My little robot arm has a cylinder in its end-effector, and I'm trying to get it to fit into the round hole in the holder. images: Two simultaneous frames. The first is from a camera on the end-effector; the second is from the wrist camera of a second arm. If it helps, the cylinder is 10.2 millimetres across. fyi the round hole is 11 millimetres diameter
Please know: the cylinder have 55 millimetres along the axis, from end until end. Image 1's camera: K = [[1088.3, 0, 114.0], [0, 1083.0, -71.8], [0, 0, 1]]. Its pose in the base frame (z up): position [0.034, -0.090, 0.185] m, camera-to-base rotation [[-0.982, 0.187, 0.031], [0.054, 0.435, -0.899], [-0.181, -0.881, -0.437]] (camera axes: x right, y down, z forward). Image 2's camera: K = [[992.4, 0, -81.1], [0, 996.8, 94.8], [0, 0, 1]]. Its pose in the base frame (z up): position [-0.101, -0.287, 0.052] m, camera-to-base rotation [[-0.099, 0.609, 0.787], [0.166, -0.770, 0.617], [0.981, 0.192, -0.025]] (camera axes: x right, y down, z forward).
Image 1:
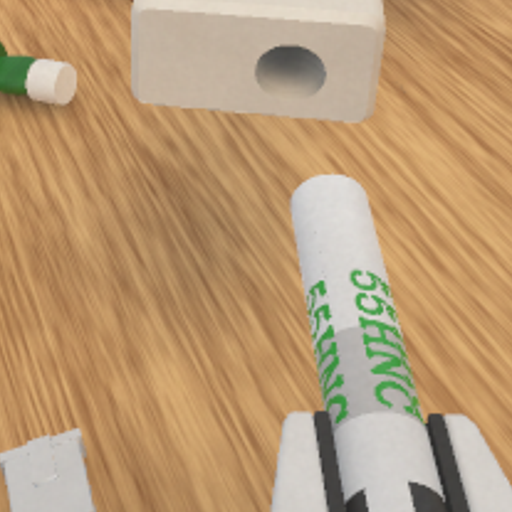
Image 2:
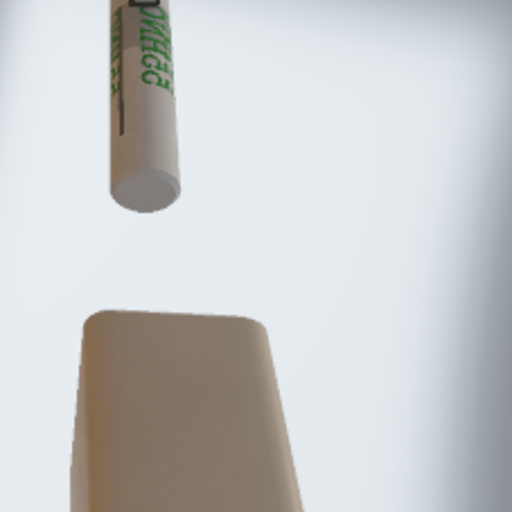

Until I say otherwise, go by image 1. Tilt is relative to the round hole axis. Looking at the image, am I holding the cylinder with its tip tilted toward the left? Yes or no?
Yes

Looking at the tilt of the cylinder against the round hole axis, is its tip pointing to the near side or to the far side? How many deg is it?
1 degree to the far side

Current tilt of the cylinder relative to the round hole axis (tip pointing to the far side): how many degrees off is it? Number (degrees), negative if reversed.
+1

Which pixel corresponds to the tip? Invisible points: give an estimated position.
x=327, y=199

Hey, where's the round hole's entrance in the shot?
x=290, y=73

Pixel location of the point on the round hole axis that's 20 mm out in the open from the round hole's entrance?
x=288, y=160

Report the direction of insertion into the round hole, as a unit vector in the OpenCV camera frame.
[0.15, -0.50, 0.85]

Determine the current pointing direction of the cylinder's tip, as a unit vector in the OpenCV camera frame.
[0.03, -0.47, 0.88]

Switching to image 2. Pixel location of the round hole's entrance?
x=157, y=373

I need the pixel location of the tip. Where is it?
x=145, y=194

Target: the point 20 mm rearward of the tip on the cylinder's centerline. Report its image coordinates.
x=141, y=95

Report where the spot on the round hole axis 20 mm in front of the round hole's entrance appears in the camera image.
x=145, y=255

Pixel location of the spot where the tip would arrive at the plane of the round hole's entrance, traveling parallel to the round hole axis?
x=160, y=347

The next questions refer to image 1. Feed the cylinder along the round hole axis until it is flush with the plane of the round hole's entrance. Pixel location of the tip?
x=325, y=76

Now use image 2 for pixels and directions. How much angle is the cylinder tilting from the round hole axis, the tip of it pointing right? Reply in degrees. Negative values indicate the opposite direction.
-3

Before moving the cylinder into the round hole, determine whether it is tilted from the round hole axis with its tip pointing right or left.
left

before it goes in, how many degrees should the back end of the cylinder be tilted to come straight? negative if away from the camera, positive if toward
-7°

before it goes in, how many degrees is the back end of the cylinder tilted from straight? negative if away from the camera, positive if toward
+7°
